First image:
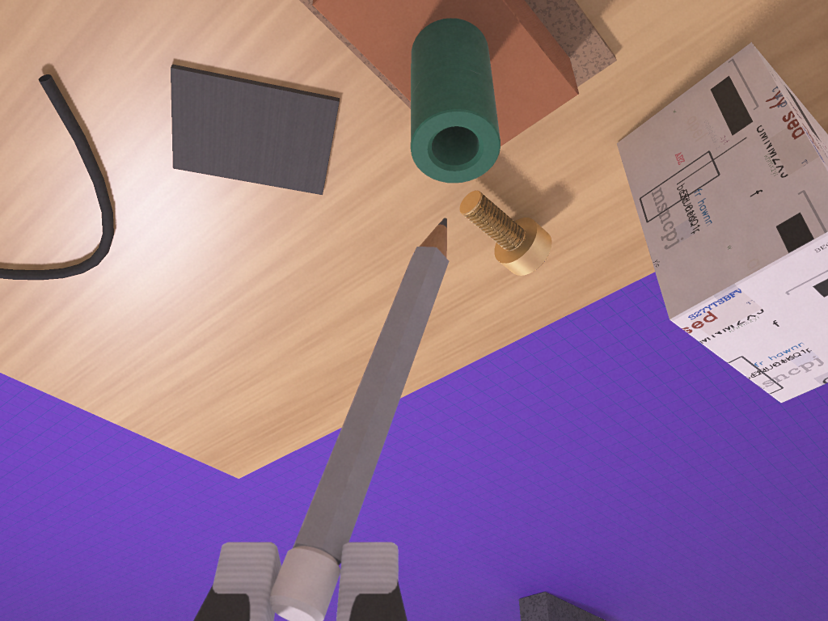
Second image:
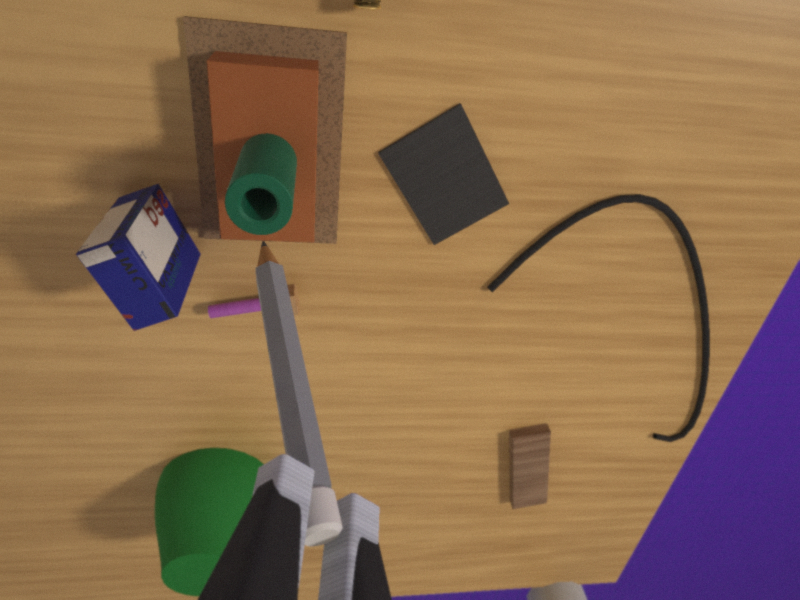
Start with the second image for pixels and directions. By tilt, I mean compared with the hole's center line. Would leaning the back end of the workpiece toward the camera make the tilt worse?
No
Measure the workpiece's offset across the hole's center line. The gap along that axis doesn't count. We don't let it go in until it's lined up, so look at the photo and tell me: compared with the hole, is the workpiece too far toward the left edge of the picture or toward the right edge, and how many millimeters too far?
Toward the right edge, 3.8 mm
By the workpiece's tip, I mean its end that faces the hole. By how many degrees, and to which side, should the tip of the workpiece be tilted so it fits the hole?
13.1° to the right
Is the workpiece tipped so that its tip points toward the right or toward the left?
Its tip points toward the left.
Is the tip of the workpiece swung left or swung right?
It's swung left.
